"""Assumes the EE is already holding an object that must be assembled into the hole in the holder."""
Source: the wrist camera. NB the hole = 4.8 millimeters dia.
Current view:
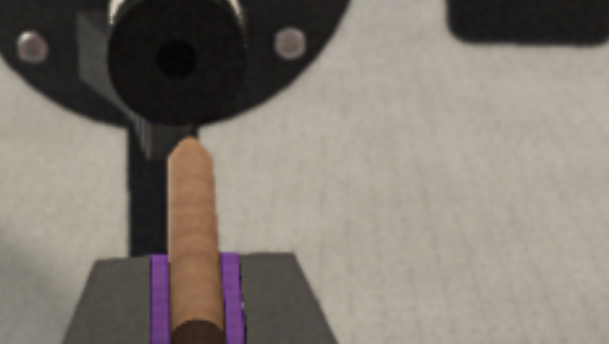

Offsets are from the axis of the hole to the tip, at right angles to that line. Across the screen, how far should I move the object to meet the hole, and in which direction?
1 mm to the left
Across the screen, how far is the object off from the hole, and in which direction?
1 mm to the right
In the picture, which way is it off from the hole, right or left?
right
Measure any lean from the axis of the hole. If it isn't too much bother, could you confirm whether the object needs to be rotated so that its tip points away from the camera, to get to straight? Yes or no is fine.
Yes
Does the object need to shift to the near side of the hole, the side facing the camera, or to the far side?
near
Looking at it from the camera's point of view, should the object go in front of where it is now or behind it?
front
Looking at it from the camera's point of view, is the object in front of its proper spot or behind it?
behind
